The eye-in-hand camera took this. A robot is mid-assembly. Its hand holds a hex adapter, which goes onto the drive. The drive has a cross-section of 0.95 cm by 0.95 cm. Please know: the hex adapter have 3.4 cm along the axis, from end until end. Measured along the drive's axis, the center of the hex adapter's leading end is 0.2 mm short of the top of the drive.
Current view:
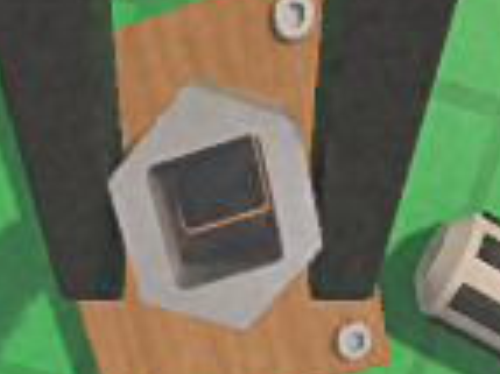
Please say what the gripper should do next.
It's lined up and straight, so guide it straight on.
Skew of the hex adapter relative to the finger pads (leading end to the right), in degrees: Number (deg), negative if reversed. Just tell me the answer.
0.0
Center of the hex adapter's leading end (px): [216, 173]
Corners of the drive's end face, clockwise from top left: [162, 137], [246, 109], [267, 206], [186, 231]
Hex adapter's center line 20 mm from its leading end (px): [216, 195]
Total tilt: 0.0 degrees
